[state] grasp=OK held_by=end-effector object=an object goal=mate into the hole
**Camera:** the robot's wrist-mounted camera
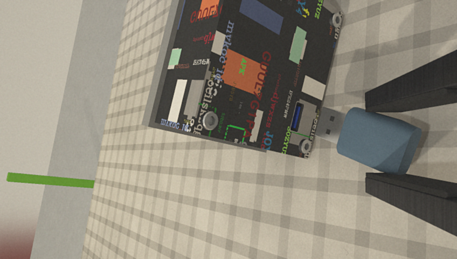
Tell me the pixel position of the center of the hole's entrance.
(297, 117)

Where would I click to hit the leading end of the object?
(321, 121)

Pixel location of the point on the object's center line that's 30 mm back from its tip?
(394, 147)

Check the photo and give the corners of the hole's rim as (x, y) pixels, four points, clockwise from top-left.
(296, 101), (304, 104), (297, 132), (289, 130)

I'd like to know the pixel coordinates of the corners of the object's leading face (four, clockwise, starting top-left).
(322, 106), (329, 107), (320, 135), (314, 135)

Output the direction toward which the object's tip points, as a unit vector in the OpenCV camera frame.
[-0.59, -0.32, 0.74]

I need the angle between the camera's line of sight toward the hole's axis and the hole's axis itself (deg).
50 degrees

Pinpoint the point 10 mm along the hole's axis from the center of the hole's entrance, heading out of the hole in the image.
(315, 119)

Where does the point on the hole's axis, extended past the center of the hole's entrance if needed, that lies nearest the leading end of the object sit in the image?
(323, 120)

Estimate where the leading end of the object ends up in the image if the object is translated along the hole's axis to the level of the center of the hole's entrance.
(295, 117)

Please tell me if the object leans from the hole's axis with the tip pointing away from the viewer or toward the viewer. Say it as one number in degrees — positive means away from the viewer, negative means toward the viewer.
-1

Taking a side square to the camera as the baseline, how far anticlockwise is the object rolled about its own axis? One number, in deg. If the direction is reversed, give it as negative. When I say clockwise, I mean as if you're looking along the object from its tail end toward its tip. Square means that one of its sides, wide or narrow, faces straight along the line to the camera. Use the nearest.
9

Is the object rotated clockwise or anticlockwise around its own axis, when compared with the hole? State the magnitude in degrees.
Anticlockwise, 10 degrees

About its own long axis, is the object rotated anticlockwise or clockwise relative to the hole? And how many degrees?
Anticlockwise, 10 degrees

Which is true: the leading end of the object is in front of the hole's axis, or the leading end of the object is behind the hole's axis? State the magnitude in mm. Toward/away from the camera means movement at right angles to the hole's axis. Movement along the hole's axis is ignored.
In front, 1.0 mm
